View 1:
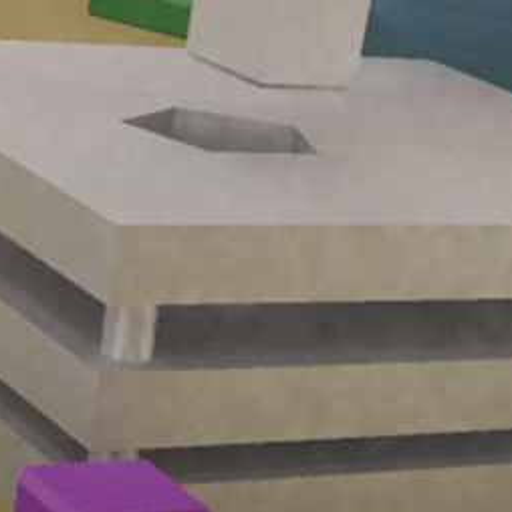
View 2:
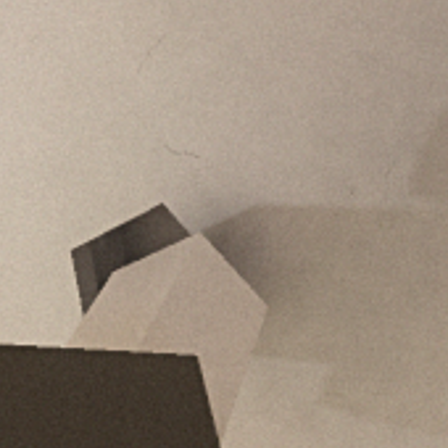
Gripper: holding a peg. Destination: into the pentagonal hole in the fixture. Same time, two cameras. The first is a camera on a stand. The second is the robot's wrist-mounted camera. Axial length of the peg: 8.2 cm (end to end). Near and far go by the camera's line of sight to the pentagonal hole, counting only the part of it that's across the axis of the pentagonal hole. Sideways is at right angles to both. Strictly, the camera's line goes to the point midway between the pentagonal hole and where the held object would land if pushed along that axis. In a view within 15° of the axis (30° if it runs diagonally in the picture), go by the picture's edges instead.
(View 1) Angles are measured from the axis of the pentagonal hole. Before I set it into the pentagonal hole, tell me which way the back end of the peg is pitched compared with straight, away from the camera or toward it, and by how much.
Toward the camera by 4.6°
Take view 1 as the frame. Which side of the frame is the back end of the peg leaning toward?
Right
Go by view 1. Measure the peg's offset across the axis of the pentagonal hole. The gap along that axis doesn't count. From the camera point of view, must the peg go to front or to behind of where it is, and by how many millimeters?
To front, 5.1 mm
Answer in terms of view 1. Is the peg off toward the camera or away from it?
away
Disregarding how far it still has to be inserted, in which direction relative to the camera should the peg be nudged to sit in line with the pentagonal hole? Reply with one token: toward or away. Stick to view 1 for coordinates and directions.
toward
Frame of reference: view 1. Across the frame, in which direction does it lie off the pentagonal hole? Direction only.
right
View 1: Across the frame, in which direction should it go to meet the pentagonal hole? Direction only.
left
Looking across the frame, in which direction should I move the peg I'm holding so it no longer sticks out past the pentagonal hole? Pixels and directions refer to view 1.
To the left.
